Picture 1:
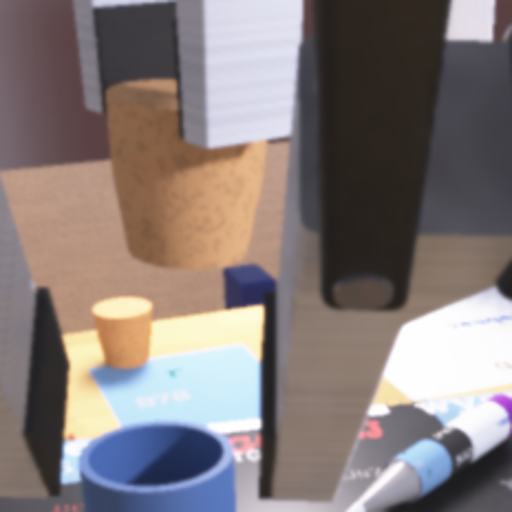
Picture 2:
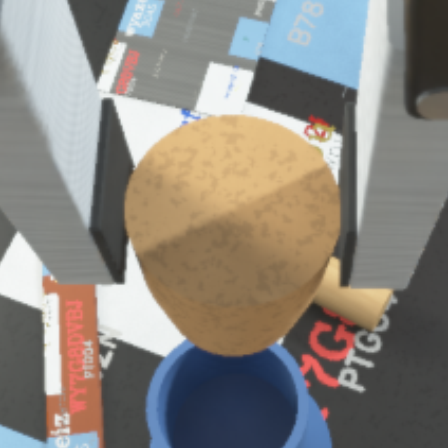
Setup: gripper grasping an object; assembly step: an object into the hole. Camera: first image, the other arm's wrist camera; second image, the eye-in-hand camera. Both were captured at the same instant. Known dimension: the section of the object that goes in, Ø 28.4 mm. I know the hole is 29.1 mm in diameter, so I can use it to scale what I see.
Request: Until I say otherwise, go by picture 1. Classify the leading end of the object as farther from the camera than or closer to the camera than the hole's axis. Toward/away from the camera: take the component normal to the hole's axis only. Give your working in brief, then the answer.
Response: Picture 1: leading end at (187, 250), hole at (156, 453)
Picture 2: leading end at (234, 289), hole at (227, 404)
Let g be the gap along the axis, d the offset away from picture 1's camera, and s the offset to the right in picture 1
s ≈ 9.5 mm
In picture 1 it looks 39.3 mm out along the axis: 0.89 g + 0.45 d - 0.01 s = 39.3
In picture 2 it looks 5.9 mm across the axis (right is positive): -0.73 d + 0.68 s = 5.9
Solving: g = 43.9 mm, d = 0.8 mm
=> farther
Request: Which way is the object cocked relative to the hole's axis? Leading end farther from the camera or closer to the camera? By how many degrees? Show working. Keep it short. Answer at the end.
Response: If it were straight, the object would be seen about 74° from end-on
It's seen about 72° from end-on
Its top leans 74 - 72 = 2° closer to the camera, so its leading end points farther from the camera
=> 2 degrees farther
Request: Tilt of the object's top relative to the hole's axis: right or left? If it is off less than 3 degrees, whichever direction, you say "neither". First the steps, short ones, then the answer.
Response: Leading end at (187, 250)
10 mm back along its center line: (187, 199)
If it were straight, that would be at (184, 198)
The difference has a component of 3.8 px right
At about 5.23 px/mm, that's 3.8 / 5.23 = 0.7 mm
Its top leans asin(0.7 / 10) = 4° that way, so its leading end points left
=> right
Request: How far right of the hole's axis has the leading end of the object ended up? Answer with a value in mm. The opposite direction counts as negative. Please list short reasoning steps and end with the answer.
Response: Leading end at (187, 250), hole at (156, 453)
Gap along the axis ≈ 43.8 mm
Pushed straight in, it lands at (200, 449)
Its miss has a component of 44.0 px right
Scale that way ≈ 4.65 px/mm
Offset = 44.0 / 4.65 = 9.5 mm
=> +9.5
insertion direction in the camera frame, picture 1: [0.03, 0.87, 0.49]
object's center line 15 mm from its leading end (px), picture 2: (234, 250)
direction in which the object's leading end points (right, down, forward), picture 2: [-0.08, 0.40, 0.91]
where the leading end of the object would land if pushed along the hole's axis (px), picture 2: (246, 363)
